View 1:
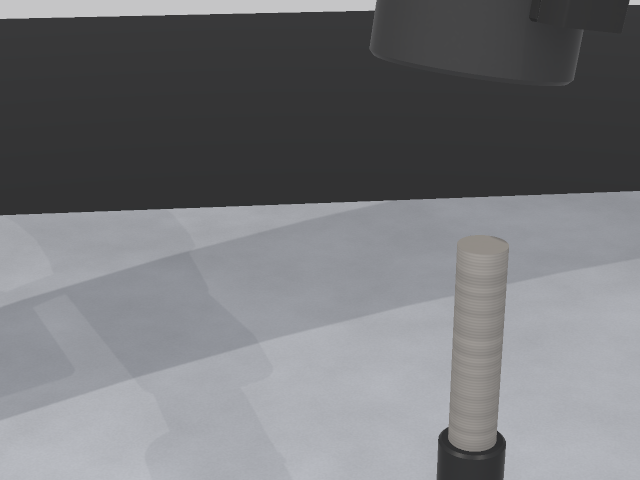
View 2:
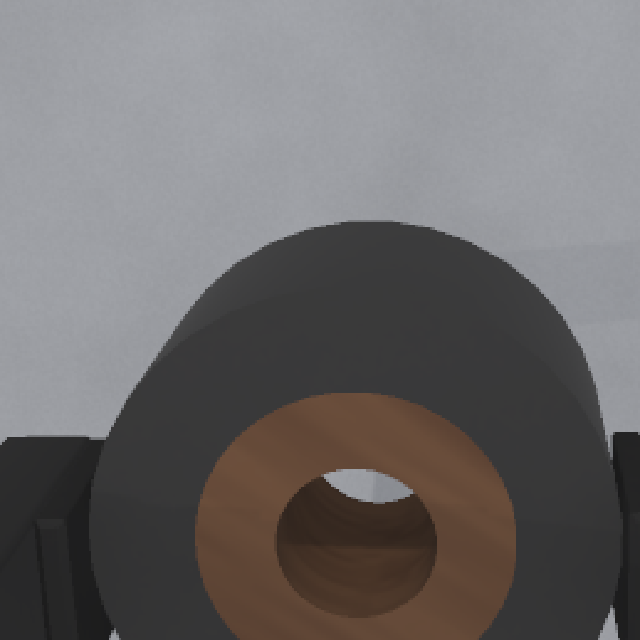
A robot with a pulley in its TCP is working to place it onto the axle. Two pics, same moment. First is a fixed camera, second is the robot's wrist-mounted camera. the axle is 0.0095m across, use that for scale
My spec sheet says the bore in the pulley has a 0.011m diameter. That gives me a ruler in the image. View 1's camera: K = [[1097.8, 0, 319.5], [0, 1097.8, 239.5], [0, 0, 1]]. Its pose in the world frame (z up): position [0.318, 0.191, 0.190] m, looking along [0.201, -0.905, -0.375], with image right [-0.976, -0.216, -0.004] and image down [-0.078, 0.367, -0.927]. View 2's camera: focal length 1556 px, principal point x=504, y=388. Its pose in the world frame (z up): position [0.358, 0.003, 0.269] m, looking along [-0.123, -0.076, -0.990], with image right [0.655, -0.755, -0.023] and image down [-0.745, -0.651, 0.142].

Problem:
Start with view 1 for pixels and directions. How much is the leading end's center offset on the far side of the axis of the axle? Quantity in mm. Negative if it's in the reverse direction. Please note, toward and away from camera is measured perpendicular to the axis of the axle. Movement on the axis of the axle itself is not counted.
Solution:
4.1
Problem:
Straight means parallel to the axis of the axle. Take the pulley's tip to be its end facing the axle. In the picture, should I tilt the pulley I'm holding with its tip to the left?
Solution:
No
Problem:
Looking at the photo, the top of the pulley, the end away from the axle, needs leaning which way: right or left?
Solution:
left
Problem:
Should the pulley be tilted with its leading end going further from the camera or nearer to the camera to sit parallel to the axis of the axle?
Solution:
further
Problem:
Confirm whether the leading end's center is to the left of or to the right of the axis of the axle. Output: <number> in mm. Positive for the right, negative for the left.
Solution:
-4.0
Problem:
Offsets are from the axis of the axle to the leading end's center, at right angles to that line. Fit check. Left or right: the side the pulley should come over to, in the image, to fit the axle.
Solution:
Right
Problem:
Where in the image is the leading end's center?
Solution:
x=469, y=67
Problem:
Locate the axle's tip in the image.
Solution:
x=483, y=244
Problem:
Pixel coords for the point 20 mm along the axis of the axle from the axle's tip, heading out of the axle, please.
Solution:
x=488, y=140
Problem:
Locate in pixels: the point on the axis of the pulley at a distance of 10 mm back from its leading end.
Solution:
x=479, y=10
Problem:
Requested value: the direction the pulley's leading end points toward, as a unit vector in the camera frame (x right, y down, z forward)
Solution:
[-0.13, 0.95, 0.27]
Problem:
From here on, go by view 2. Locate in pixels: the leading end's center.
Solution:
x=377, y=439
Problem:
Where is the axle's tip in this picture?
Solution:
x=354, y=391
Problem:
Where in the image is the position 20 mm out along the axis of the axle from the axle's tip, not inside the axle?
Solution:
x=327, y=423
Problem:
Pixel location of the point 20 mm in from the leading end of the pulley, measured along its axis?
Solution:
x=357, y=539
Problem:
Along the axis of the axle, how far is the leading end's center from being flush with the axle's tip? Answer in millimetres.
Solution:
32.0 mm
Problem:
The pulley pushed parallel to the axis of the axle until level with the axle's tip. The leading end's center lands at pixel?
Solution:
x=410, y=383
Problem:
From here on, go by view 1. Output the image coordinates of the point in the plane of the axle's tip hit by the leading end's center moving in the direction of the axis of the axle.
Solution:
x=461, y=235
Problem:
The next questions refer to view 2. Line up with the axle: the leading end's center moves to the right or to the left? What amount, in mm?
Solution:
left, 5.6 mm
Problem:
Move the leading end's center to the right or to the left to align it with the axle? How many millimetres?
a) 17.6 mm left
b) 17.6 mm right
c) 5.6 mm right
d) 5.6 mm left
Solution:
d
